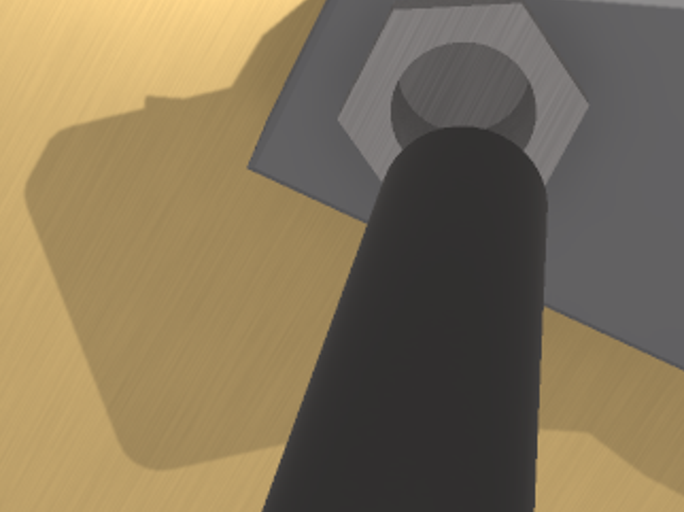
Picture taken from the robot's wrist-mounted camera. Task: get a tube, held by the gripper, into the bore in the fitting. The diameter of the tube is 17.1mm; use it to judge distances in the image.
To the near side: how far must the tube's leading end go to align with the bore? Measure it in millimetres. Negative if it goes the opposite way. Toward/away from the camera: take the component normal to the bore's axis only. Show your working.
Leading end at x=463, y=206, bore at x=463, y=112
Gap along the axis ≈ 31.1 mm
Pushed straight in, it lands at x=463, y=112
Its miss has a component of 0.3 px to the far side
Scale that way ≈ 7.82 px/mm
Offset = 0.3 / 7.82 = 0.0 mm
So: 0.0
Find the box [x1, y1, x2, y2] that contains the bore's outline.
[390, 42, 536, 181]
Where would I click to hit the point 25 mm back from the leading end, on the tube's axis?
x=442, y=312
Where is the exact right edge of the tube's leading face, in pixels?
x=547, y=208
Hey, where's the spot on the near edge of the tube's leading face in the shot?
x=463, y=126
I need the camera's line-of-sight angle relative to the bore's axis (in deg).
18
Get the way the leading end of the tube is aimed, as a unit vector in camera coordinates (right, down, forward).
[0.04, -0.23, 0.97]
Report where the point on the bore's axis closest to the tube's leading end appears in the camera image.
x=463, y=206
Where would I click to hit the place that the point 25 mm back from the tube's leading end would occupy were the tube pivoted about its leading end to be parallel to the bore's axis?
x=463, y=315
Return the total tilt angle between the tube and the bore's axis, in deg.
4
